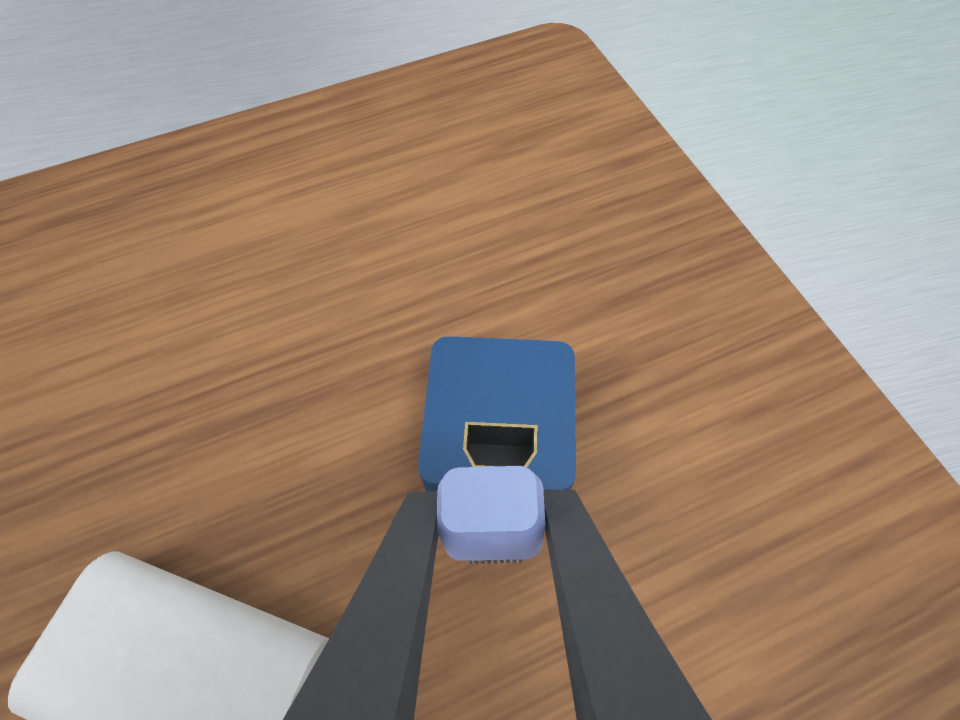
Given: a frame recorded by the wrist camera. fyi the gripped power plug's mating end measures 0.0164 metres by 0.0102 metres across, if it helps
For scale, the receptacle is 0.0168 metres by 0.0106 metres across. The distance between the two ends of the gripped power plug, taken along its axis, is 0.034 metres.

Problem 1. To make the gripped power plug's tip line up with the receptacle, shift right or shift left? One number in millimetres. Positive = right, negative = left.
1

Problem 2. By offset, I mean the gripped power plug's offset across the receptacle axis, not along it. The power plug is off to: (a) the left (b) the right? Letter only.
a

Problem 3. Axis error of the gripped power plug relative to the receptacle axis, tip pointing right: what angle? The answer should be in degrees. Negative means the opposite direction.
2

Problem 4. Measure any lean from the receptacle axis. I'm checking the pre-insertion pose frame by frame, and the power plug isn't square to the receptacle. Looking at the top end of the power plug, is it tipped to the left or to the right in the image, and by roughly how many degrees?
To the left, about 2°

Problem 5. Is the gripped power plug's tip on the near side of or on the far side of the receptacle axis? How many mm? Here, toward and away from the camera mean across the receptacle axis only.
Near side, 23 mm

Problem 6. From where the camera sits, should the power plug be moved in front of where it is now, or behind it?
behind
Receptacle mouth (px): (500, 446)
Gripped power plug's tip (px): (495, 540)
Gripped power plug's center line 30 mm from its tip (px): (490, 504)
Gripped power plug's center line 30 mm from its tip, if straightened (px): (495, 505)
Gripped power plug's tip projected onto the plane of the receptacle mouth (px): (495, 541)
